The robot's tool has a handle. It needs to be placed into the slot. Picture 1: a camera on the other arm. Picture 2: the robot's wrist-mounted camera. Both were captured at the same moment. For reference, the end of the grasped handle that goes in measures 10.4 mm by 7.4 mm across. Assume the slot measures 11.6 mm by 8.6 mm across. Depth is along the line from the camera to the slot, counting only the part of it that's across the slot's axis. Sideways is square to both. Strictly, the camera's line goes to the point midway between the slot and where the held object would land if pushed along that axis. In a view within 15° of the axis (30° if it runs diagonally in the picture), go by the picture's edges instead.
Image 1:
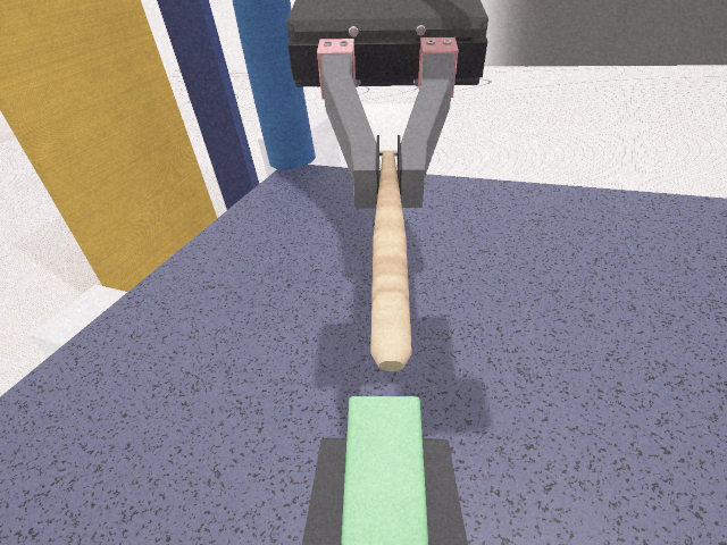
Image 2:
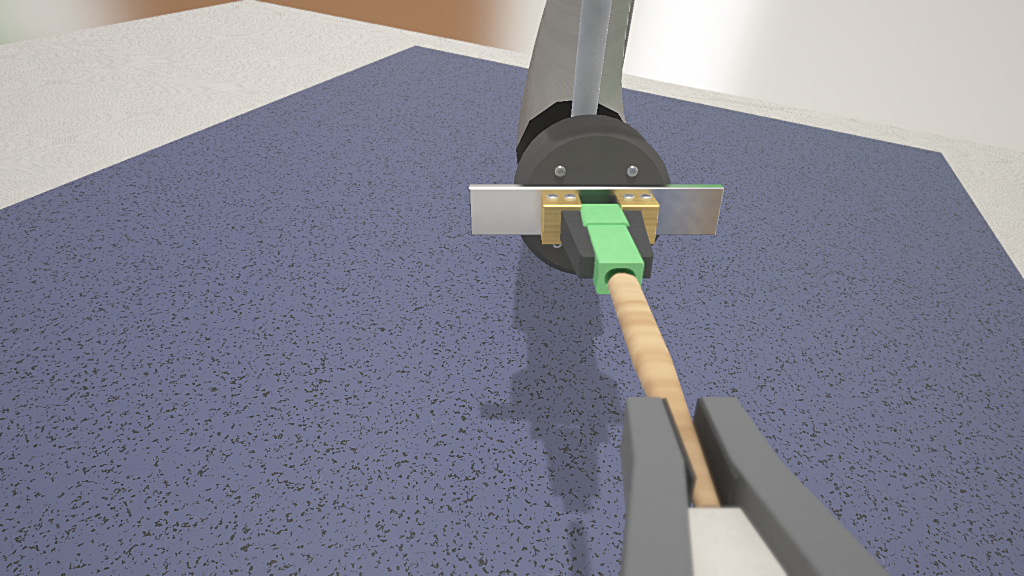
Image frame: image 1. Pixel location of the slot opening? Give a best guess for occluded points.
[384, 409]
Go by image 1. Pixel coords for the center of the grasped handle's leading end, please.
[391, 366]
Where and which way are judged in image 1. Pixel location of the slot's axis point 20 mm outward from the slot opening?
[384, 341]
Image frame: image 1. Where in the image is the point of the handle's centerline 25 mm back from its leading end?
[390, 291]
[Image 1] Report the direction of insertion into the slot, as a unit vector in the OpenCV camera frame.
[-0.02, 0.73, -0.69]
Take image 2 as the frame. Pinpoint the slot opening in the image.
[620, 278]
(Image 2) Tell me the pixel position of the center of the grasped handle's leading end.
[620, 279]
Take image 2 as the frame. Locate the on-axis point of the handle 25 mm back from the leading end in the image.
[635, 316]
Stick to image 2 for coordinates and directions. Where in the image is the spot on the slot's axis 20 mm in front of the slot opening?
[630, 305]
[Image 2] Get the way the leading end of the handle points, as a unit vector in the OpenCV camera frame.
[0.00, -0.47, 0.88]
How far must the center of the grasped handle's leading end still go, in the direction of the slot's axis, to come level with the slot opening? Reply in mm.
9.4 mm
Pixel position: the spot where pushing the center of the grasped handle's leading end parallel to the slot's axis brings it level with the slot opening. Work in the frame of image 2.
[616, 267]
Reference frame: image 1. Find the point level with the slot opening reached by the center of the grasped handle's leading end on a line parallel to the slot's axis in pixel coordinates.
[391, 400]
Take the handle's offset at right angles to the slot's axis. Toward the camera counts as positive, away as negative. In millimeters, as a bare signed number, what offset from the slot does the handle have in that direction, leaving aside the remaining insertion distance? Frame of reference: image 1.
4.5
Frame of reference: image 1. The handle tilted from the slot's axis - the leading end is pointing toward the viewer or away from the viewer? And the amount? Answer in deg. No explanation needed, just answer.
0°
